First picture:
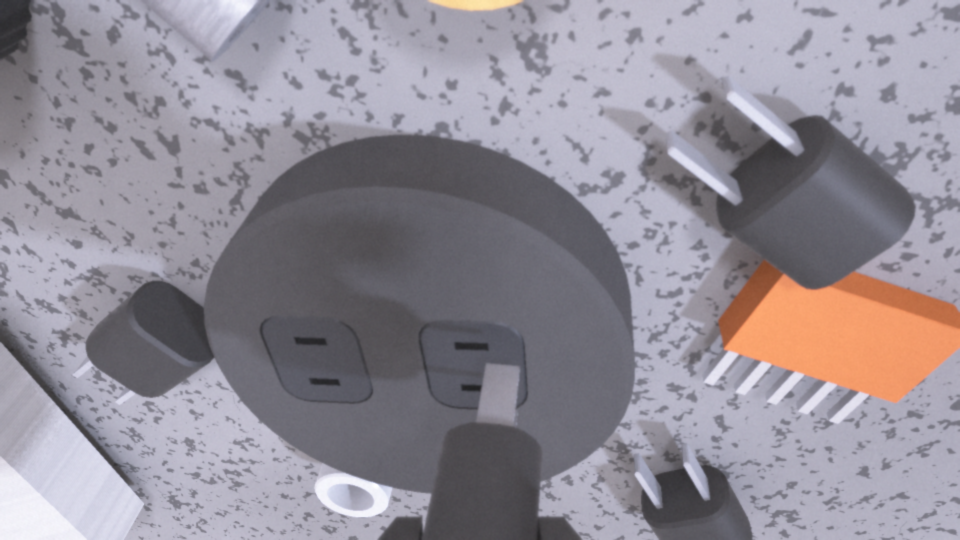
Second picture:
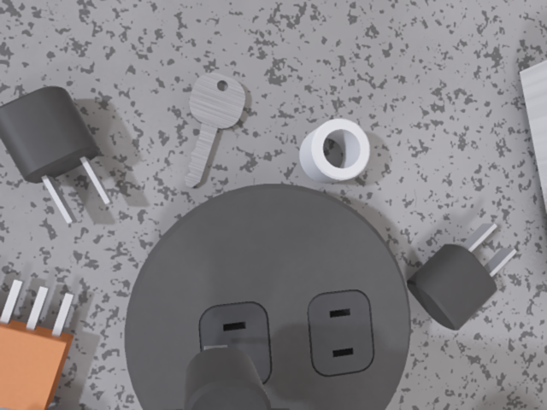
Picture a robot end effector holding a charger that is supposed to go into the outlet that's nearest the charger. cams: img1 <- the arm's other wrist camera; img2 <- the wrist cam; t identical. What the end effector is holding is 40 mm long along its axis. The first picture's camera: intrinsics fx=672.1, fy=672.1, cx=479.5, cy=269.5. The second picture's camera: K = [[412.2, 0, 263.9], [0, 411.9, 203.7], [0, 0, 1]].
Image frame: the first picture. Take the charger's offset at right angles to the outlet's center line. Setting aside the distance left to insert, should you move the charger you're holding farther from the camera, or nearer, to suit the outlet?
Farther
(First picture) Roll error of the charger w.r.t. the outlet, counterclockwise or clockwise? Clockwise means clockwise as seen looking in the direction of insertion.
Clockwise
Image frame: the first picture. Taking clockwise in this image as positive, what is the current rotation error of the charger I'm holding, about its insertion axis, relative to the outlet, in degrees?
+5°
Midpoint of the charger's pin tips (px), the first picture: x=502, y=388
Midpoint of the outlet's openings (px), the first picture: x=474, y=367
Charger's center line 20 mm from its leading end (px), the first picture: x=490, y=477
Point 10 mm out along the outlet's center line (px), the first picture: x=467, y=405
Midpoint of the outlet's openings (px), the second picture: x=236, y=347
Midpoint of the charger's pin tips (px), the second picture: x=215, y=370
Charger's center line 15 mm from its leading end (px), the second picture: x=219, y=392
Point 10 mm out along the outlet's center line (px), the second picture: x=239, y=357
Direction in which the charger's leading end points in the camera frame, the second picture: [-0.18, 0.03, 0.98]
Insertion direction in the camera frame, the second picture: [-0.18, 0.03, 0.98]
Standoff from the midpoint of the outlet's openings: 8.0 mm
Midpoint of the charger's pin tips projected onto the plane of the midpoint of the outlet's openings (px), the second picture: x=214, y=360
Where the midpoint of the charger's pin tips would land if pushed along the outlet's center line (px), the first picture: x=506, y=358
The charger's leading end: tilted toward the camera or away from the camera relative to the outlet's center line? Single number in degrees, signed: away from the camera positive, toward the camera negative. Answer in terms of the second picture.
0
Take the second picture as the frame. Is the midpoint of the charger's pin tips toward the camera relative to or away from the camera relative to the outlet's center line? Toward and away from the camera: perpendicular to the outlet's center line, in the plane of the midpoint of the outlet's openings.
Away
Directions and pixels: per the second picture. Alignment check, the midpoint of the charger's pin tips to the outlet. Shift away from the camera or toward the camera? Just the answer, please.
Toward
